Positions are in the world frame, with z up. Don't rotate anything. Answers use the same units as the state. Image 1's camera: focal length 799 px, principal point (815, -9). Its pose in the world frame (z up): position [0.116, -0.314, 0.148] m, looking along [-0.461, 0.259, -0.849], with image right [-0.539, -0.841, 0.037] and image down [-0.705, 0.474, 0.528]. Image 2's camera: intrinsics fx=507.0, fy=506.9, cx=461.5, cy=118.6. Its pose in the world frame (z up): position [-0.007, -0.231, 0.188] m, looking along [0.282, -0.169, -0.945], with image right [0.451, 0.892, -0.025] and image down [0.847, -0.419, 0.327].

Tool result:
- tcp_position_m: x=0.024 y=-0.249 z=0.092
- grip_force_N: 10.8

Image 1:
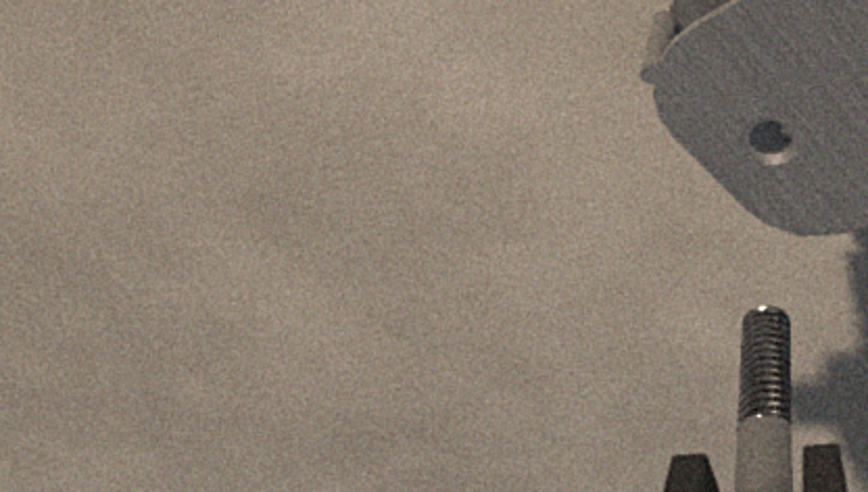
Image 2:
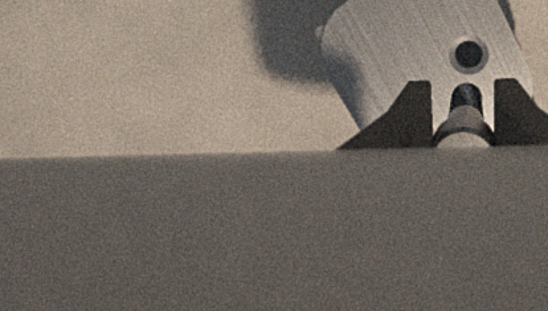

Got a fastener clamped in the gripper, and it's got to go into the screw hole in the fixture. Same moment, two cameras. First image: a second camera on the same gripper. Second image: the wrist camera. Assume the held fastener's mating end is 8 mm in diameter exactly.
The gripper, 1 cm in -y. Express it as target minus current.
x=0.000 y=-0.010 z=0.000
